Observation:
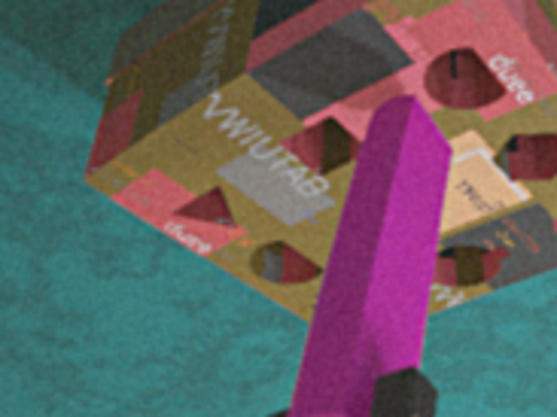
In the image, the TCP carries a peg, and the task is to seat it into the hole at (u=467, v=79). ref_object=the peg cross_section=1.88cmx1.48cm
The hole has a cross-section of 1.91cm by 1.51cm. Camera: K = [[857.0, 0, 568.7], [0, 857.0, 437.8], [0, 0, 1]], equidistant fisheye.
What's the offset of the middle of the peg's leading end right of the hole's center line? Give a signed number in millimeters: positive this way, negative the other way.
-11.7
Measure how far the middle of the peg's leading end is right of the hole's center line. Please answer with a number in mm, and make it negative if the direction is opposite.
-11.7
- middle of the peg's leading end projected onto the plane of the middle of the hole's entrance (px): (413, 95)
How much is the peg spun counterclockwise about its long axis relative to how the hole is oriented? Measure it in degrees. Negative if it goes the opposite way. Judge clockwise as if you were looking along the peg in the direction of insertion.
0
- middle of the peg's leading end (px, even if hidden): (413, 130)
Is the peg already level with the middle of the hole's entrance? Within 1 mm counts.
no
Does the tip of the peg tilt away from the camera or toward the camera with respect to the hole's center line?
away
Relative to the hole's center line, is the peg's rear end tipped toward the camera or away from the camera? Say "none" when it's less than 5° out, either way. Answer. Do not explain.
toward
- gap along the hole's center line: 10.4 mm
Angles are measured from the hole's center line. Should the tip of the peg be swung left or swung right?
It should be swung left.
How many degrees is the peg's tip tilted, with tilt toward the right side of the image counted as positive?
7°
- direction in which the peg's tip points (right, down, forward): [0.00, -0.82, 0.58]
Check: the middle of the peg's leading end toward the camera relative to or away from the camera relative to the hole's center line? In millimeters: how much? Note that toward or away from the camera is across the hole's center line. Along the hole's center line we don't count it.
4.0 mm away
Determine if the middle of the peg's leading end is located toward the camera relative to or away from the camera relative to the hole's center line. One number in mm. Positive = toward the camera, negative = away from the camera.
-4.0
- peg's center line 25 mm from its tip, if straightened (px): (414, 225)
